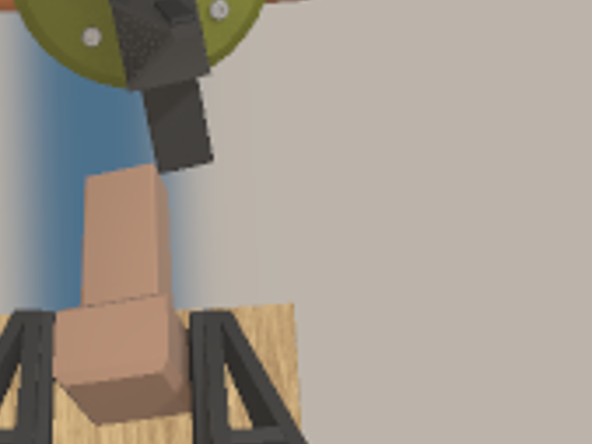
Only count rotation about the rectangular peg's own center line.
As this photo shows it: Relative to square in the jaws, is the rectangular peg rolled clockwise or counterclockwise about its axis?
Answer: counterclockwise
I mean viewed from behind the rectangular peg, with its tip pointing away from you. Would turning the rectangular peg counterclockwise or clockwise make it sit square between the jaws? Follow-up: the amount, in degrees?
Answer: 18 deg clockwise
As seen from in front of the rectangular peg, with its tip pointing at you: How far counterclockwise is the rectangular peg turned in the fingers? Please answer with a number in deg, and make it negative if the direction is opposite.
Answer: -18
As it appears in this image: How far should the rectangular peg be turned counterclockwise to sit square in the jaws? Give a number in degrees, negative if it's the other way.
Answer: -18
